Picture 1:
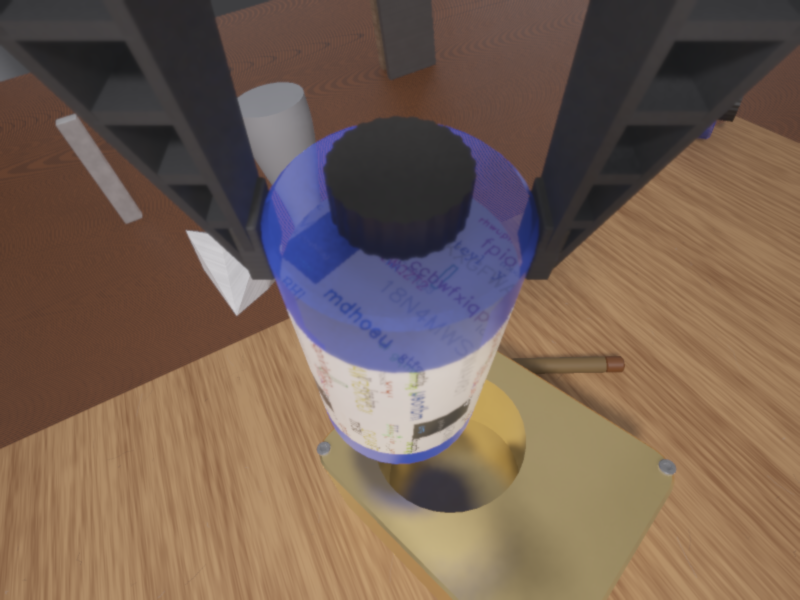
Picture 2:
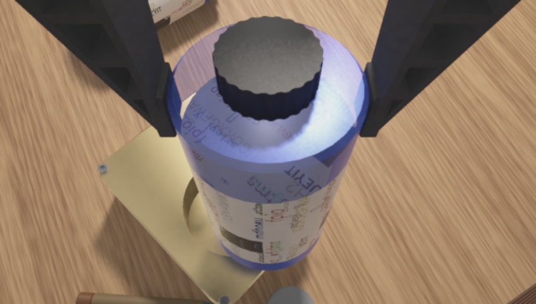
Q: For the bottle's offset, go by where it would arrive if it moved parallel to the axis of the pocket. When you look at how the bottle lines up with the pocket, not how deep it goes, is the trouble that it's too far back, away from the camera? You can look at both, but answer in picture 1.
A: Yes
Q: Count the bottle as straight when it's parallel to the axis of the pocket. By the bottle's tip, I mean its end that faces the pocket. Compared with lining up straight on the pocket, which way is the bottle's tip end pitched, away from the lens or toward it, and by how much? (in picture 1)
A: Away from the lens, 11°
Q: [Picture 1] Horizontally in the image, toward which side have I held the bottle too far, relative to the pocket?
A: The left.
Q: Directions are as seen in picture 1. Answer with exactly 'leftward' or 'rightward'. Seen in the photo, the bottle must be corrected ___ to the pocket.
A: rightward
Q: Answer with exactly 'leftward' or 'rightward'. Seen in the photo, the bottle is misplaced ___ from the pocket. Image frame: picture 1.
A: leftward
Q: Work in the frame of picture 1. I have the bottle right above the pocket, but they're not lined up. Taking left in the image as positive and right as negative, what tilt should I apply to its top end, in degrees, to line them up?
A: 6°
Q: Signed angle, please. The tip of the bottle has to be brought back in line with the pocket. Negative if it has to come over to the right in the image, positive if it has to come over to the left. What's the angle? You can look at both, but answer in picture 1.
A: -6°
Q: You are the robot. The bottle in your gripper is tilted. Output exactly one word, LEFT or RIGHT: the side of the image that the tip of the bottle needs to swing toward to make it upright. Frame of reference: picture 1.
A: RIGHT
